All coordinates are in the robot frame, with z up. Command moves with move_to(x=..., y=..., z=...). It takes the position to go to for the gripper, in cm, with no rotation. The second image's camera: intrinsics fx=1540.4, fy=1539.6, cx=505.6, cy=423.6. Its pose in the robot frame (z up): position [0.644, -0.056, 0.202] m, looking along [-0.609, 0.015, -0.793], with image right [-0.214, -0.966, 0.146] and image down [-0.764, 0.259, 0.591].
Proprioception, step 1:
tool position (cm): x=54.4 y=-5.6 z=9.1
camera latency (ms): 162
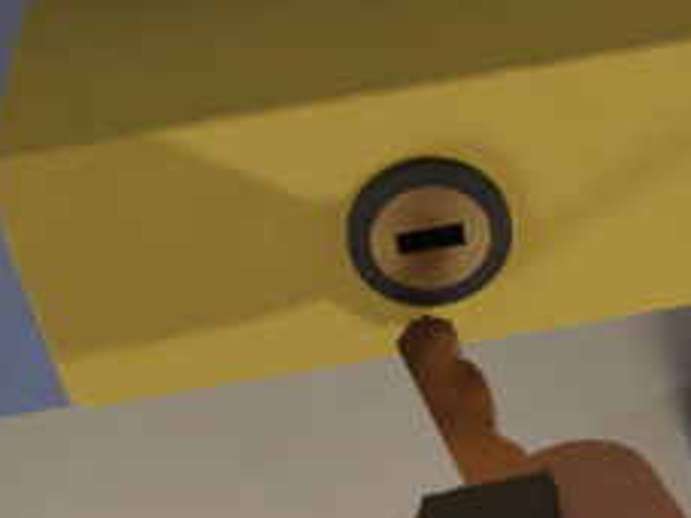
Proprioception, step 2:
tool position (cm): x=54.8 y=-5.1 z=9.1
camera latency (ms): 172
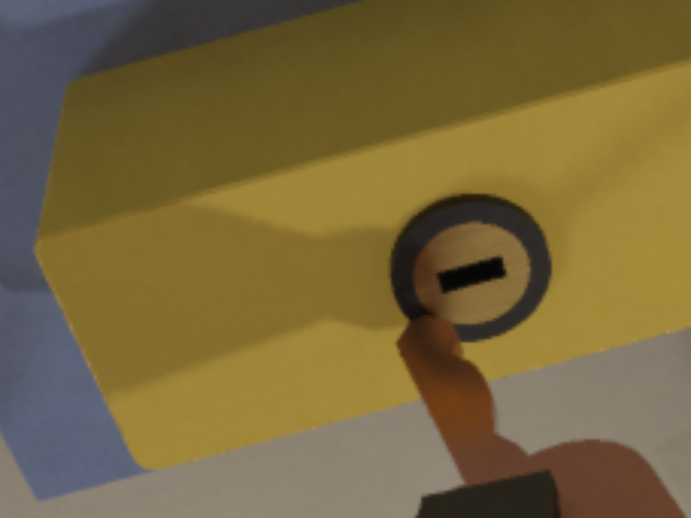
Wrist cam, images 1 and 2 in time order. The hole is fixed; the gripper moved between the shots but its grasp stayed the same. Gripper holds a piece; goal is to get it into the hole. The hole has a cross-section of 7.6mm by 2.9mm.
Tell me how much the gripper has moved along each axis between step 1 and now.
x=0.4 y=0.5 z=0.0
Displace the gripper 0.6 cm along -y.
move_to(x=54.8, y=-5.7, z=9.1)
